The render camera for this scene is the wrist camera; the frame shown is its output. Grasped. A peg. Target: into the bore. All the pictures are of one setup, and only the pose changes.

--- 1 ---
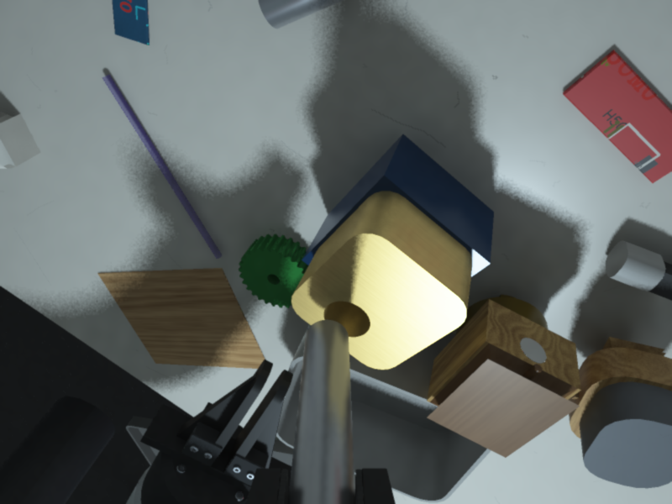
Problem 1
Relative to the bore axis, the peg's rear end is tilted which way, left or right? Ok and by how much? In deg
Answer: right, 12 degrees
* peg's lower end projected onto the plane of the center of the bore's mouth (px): (335, 317)
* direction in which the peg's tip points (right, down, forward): [0.00, -0.39, 0.92]

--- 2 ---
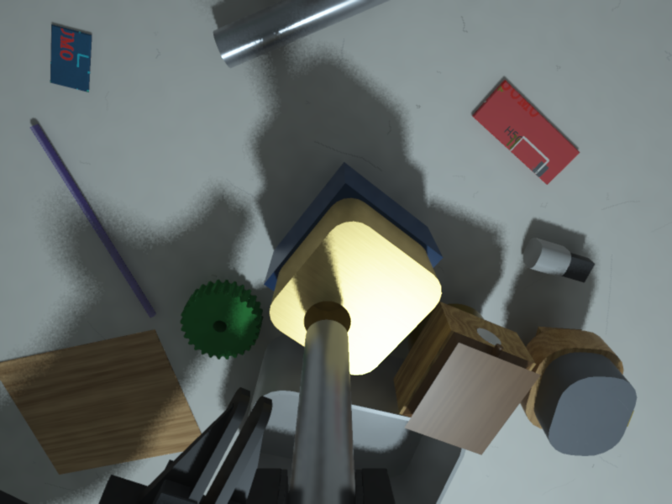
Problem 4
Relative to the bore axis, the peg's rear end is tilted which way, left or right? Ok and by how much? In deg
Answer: 0 degrees
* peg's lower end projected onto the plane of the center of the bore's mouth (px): (327, 322)
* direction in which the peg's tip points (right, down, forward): [0.00, -0.39, 0.92]

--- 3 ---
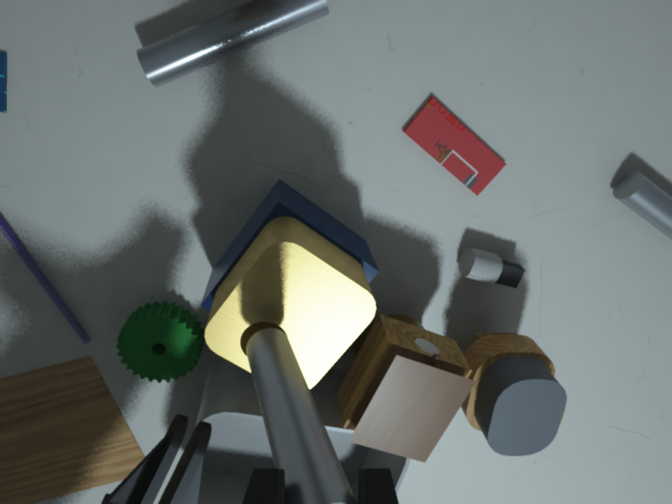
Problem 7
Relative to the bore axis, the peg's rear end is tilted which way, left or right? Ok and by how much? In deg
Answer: right, 12 degrees
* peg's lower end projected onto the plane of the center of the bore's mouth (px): (268, 331)
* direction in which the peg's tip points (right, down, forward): [-0.30, -0.35, 0.89]

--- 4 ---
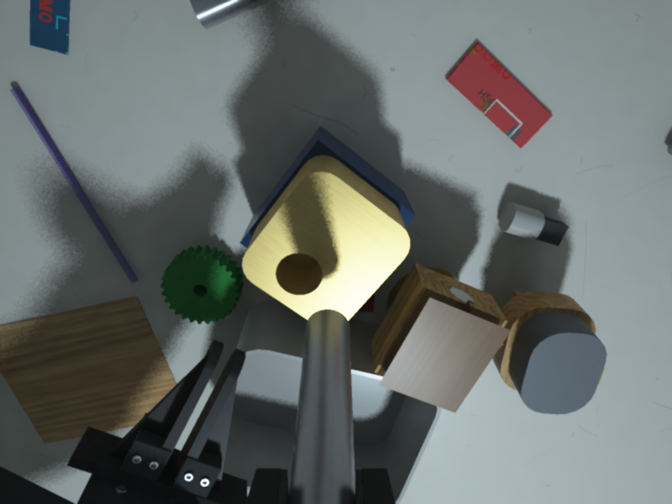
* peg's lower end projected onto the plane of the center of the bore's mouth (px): (328, 298)
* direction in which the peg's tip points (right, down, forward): [0.00, -0.45, 0.89]

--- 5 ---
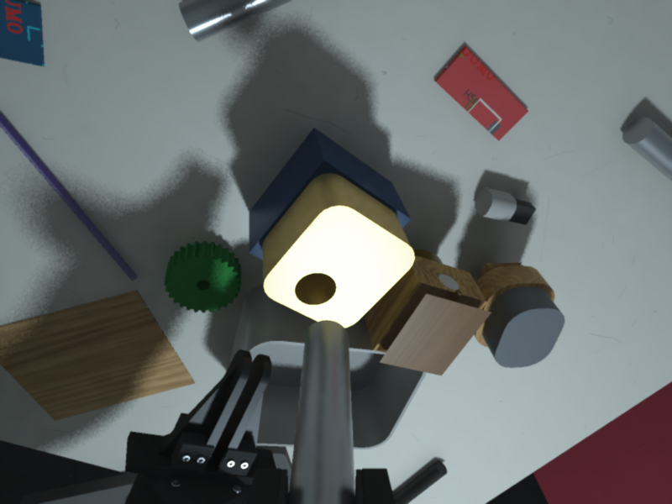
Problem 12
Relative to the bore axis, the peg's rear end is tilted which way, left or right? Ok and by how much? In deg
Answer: left, 7 degrees
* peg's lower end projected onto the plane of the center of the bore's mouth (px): (315, 275)
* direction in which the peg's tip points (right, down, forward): [0.00, -0.39, 0.92]

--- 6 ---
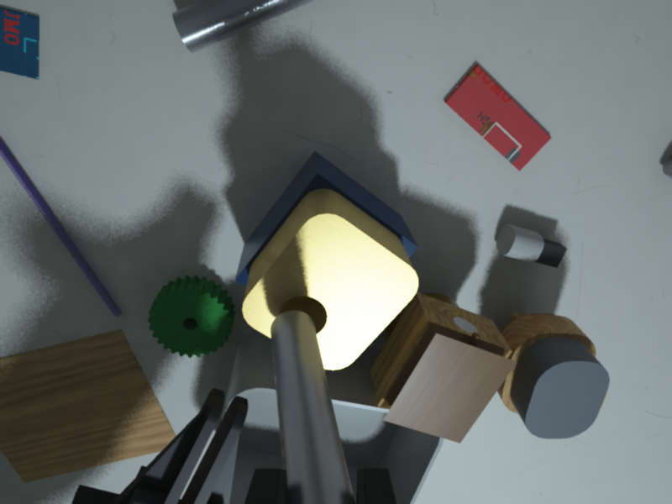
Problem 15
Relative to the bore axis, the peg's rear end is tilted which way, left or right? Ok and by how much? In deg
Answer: right, 6 degrees
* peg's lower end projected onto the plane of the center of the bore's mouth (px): (292, 317)
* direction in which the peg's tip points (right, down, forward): [-0.17, -0.45, 0.88]

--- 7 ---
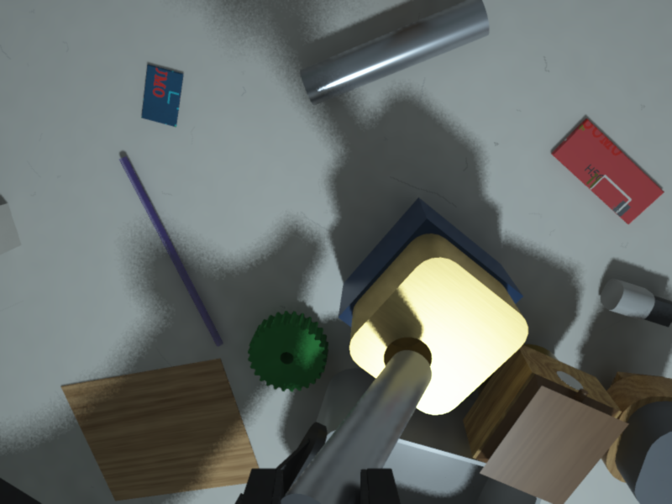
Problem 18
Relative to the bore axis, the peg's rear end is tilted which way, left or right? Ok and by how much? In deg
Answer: left, 20 degrees
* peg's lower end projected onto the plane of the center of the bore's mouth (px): (408, 355)
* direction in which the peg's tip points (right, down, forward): [0.43, -0.23, 0.88]

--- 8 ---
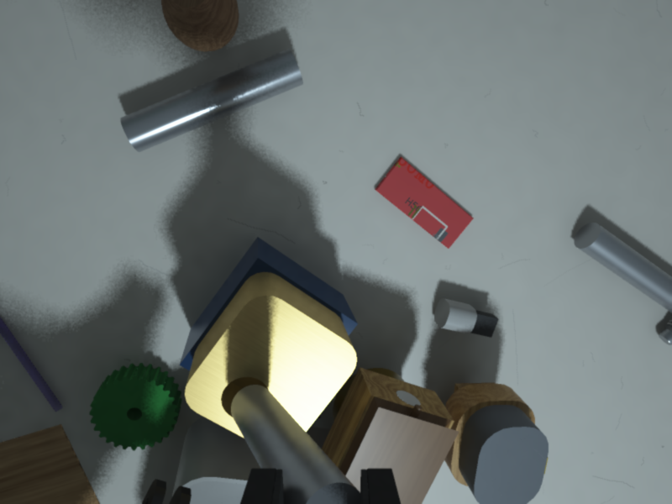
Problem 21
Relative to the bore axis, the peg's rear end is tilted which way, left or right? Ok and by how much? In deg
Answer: right, 13 degrees
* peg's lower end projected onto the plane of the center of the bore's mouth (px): (252, 394)
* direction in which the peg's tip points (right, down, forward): [-0.38, -0.03, 0.92]
